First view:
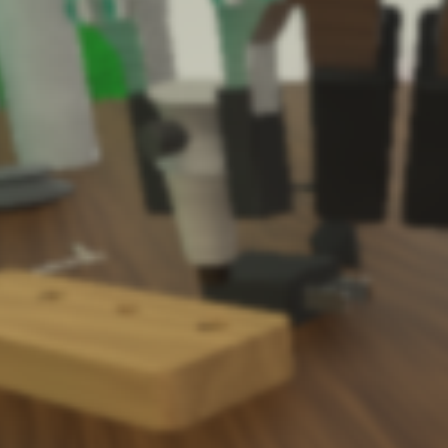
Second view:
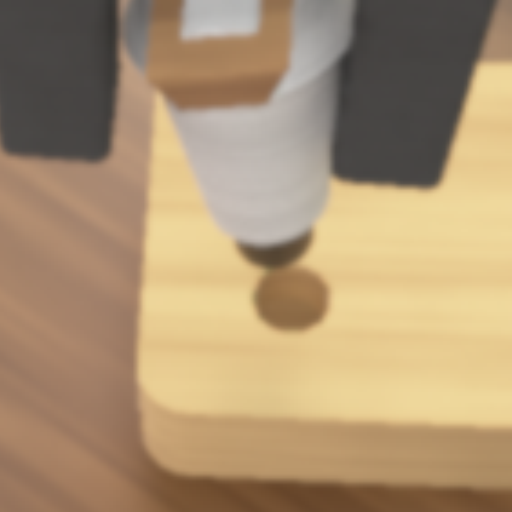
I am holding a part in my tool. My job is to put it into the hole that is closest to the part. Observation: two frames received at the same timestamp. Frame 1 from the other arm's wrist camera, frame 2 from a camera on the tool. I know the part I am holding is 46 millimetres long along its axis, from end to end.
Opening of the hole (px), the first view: (212, 325)
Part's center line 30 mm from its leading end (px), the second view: (241, 13)

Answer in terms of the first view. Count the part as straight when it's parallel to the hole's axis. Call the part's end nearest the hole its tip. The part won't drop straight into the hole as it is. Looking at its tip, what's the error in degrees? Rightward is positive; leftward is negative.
-2°

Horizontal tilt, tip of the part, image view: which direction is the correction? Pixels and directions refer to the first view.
Right
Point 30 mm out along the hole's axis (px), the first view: (195, 207)
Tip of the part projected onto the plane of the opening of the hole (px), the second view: (269, 302)
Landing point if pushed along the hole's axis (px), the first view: (220, 325)
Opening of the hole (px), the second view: (291, 297)

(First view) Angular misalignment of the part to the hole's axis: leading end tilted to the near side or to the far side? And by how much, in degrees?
Far side, 10 degrees
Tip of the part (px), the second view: (274, 238)
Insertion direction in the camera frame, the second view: [0.02, 0.35, 0.94]
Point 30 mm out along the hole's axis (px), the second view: (309, 122)
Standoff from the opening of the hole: 12 mm
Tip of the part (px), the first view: (214, 279)

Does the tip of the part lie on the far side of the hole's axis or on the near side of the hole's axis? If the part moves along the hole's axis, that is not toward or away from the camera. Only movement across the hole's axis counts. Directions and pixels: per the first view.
Near side

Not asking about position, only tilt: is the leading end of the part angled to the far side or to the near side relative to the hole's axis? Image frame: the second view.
Near side

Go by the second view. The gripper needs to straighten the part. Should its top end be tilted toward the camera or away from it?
toward

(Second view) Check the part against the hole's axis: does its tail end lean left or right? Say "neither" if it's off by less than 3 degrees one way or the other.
Left

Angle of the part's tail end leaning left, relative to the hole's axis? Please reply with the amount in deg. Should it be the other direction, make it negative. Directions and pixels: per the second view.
+9
